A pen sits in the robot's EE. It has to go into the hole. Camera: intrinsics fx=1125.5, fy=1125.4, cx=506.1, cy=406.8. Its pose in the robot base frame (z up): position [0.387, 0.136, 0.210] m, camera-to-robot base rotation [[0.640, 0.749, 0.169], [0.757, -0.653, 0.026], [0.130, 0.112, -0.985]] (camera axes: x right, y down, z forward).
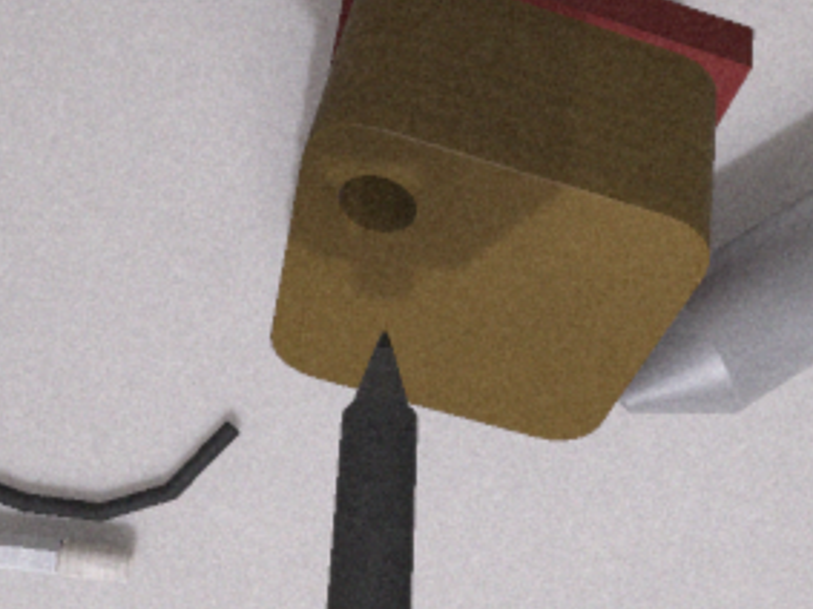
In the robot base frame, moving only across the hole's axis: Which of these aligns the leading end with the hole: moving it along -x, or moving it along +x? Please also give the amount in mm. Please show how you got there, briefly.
Move right ≈ -5.6 mm, along [0.82, 0.57, 0.02]
Move farther from the camera ≈ 4.6 mm, along [0.36, -0.50, -0.79]
x: -5.6 × 0.82 + 4.6 × 0.36 = -2.9 mm
=> -x, 2.9 mm
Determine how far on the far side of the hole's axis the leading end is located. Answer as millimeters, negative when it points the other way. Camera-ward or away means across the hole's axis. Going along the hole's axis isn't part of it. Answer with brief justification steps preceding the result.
Leading end at (384, 333), hole at (377, 204)
Gap along the axis ≈ 26.3 mm
Pushed straight in, it lands at (418, 194)
Its miss has a component of 20.8 px closer to the camera
Scale that way ≈ 4.52 px/mm
Offset = 20.8 / 4.52 = 4.6 mm
=> -4.6
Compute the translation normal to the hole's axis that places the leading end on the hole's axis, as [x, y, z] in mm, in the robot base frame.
[-2.9, -5.5, -3.7]
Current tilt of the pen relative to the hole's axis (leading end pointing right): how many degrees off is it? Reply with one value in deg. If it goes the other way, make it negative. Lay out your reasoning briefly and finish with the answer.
Leading end at (384, 333)
30 mm back along its center line: (373, 527)
If it were straight, that would be at (336, 527)
The difference has a component of 35.5 px right
At about 8.26 px/mm, that's 35.5 / 8.26 = 4.3 mm
Its rear end leans asin(4.3 / 30) = 8° that way, so its leading end points left
=> -8
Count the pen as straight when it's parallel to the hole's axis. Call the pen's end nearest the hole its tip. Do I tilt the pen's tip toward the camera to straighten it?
Yes.
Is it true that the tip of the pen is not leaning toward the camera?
Yes
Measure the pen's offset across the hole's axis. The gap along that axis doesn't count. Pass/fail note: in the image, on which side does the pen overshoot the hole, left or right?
Right
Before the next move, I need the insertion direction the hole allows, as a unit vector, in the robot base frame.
[-0.44, 0.65, -0.62]
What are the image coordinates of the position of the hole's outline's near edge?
(384, 177)
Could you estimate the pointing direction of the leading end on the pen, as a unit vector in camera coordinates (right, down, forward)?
[-0.02, -0.82, 0.57]
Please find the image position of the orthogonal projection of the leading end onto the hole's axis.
(340, 341)
